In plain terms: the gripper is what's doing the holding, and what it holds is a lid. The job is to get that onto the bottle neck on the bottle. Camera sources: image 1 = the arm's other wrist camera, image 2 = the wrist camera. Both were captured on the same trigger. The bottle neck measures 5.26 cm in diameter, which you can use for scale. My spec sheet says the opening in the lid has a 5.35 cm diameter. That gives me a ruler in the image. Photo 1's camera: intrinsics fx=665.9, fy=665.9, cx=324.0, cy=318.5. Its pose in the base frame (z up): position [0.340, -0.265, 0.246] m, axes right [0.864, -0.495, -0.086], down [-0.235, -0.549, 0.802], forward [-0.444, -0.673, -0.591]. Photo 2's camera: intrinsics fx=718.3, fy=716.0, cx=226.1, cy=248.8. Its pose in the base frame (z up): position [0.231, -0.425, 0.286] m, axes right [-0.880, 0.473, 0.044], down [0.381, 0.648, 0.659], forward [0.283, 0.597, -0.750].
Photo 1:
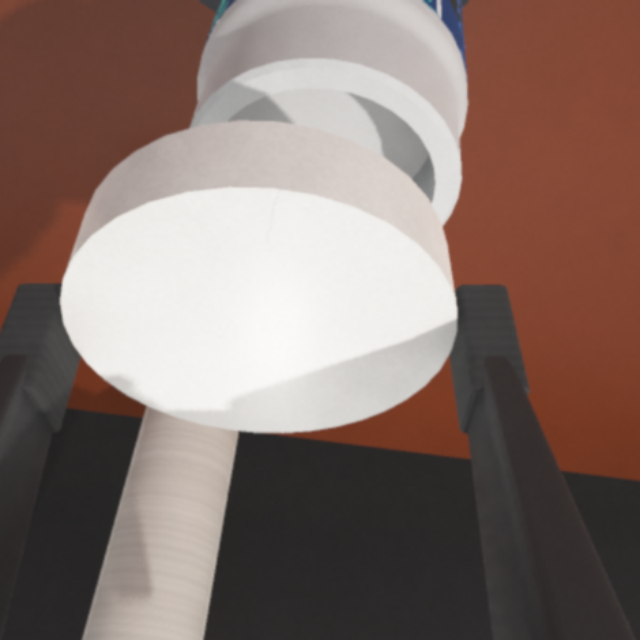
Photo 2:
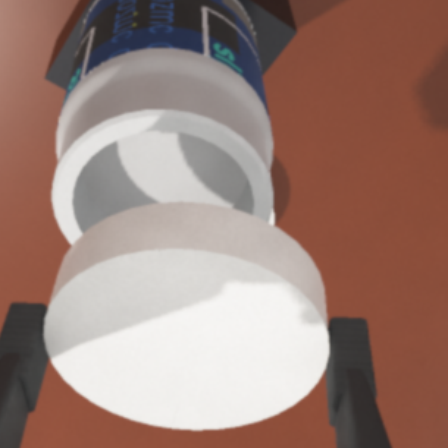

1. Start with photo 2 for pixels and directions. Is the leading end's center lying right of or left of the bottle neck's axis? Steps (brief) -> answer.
Leading end at (191, 302), bottle neck at (163, 208)
Gap along the axis ≈ 26.5 mm
Pushed straight on, it lands at (190, 225)
Its miss has a component of 26.8 px right
Scale that way ≈ 4.16 px/mm
Offset = 26.8 / 4.16 = 6.4 mm
Final answer: right
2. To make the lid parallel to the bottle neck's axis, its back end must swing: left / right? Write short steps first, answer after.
Leading end at (191, 302)
10 mm back along its center line: (187, 338)
If it were straight, that would be at (191, 337)
The difference has a component of 3.9 px left
At about 4.87 px/mm, that's 3.9 / 4.87 = 0.8 mm
Its back end leans asin(0.8 / 10) = 5° that way, so its leading end points right
Final answer: right
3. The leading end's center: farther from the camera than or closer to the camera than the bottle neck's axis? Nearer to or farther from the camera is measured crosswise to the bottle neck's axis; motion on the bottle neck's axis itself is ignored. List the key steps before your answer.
Photo 2: leading end at (191, 302), bottle neck at (163, 208)
Photo 1: leading end at (267, 272), bottle neck at (321, 186)
Let g be the gap along the axis, d the offset away from photo 2's camera, and s the offset to the right in photo 2
s ≈ 6.4 mm
In photo 2 it looks 20.2 mm out along the axis: 0.62 g + 0.79 d - 0.02 s = 20.2
In photo 1 it looks 14.5 mm out along the axis: 0.68 g - 0.73 d + 0.05 s = 14.5
Solving: g = 26.3 mm, d = 5.1 mm
Final answer: farther
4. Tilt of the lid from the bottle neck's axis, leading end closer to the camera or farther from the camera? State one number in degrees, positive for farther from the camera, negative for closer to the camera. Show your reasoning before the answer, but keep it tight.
Leading end at (191, 302)
10 mm back along its center line: (187, 338)
If it were straight, that would be at (191, 337)
The difference has a component of 1.4 px farther from the camera
At about 3.25 px/mm, that's 1.4 / 3.25 = 0.4 mm
Its back end leans asin(0.4 / 10) = 2° that way, so its leading end points closer to the camera
Final answer: -2
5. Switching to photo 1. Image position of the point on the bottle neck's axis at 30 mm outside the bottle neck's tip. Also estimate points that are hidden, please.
(304, 311)
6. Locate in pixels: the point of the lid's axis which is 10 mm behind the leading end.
(263, 320)
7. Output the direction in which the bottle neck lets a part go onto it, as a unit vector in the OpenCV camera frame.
[0.09, -0.80, 0.59]
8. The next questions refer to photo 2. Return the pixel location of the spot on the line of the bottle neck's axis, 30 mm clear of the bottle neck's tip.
(160, 297)
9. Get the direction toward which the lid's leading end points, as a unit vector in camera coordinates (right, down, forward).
[0.04, -0.69, 0.72]
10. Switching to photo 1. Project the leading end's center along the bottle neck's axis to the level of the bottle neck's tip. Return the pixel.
(287, 162)
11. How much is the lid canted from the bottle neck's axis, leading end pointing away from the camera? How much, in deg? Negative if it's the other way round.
+3
